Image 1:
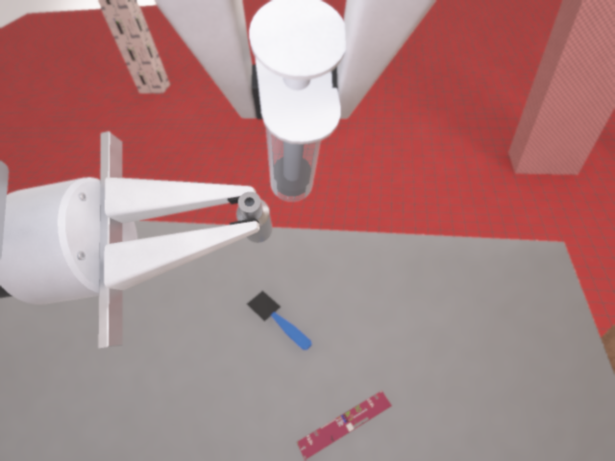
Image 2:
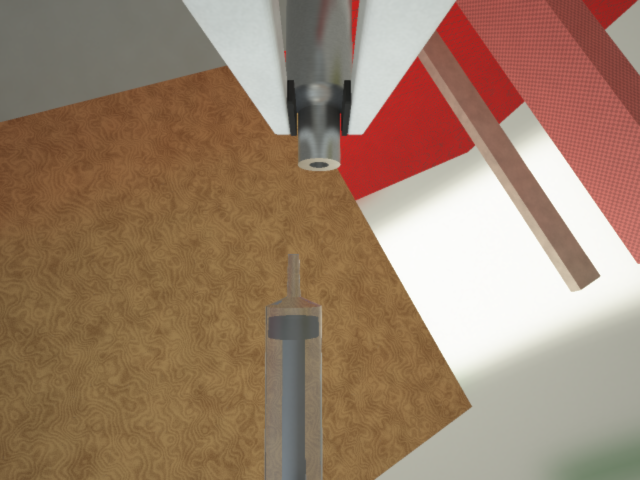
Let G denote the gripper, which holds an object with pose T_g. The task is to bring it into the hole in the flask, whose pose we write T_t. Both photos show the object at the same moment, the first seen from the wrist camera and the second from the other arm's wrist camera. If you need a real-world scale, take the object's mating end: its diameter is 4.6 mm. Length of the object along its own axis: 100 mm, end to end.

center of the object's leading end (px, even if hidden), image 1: [291, 196]
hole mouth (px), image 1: [249, 201]
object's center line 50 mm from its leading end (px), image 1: [293, 145]
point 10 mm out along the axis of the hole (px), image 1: [247, 195]
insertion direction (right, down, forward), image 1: [-0.04, 0.27, 0.96]
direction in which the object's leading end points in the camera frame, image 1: [-0.06, 0.28, 0.96]
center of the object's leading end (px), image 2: [293, 254]
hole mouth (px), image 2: [319, 164]
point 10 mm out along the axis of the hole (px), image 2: [319, 199]
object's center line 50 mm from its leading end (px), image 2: [293, 408]
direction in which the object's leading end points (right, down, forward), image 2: [-0.01, -1.00, 0.09]
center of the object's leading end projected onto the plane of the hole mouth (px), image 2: [294, 184]
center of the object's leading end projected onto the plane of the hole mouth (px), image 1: [291, 211]

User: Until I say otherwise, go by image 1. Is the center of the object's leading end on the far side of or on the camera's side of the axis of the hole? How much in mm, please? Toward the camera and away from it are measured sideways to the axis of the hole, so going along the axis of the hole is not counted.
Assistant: camera's side, 9.6 mm

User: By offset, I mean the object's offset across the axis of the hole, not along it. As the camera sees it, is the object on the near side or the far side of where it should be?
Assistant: the near side

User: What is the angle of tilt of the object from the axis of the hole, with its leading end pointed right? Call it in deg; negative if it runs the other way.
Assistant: -1

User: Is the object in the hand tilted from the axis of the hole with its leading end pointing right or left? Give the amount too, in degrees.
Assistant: left, 1°

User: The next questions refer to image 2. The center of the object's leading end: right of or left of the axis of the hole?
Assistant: left

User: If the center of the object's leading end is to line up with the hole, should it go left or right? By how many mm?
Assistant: right, 7.7 mm
